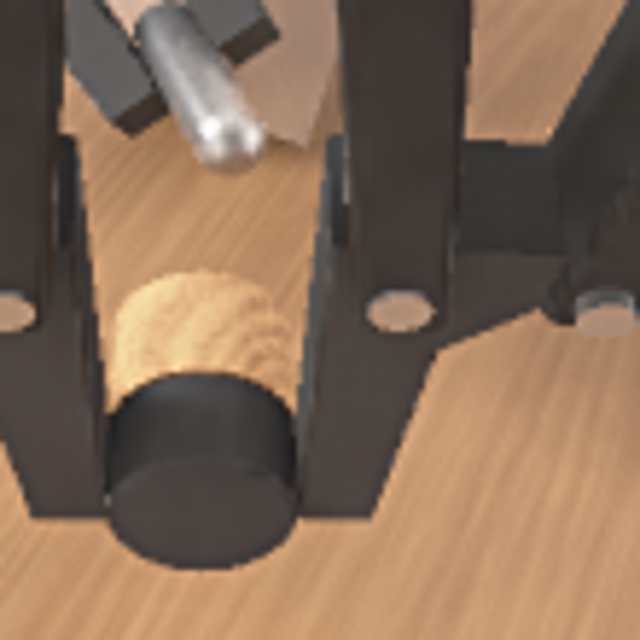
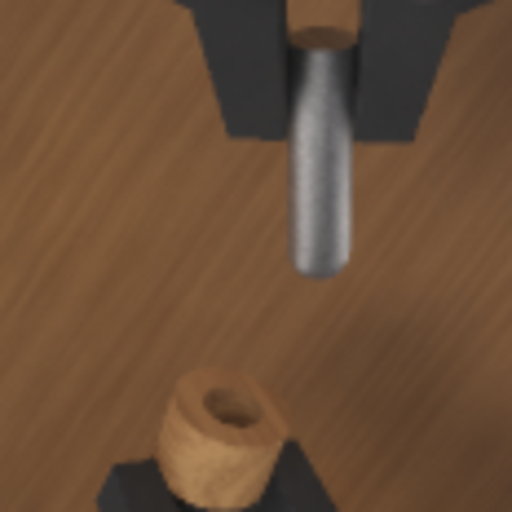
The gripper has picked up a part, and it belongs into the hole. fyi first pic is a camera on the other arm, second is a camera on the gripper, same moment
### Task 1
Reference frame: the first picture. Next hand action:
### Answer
Swing the part's back end 15.2° right and 8.2° closer to the camera, pivoting on its tip. Move the part 0.004 m left and 0.002 m farther from the camera. Then slide it straight in.
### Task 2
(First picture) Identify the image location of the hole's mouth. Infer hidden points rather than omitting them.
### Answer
(202, 334)
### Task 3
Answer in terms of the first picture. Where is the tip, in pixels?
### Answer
(240, 159)
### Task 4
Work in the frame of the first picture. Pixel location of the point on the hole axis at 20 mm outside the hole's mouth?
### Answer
(202, 205)
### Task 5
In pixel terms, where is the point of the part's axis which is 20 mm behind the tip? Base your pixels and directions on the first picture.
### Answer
(194, 79)
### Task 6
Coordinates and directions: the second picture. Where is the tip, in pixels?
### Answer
(317, 275)
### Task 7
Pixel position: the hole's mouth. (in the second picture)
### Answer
(232, 406)
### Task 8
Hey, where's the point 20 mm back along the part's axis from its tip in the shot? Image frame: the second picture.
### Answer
(320, 143)
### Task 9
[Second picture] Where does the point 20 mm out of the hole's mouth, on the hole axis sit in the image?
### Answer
(272, 299)
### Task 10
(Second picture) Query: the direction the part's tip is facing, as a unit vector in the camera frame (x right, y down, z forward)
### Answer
[-0.02, 0.83, 0.55]
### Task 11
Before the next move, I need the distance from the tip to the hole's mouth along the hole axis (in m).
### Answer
0.026
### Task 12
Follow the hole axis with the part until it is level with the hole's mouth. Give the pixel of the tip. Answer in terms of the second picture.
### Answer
(263, 413)
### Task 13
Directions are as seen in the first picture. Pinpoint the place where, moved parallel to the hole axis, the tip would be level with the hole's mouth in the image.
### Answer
(244, 319)
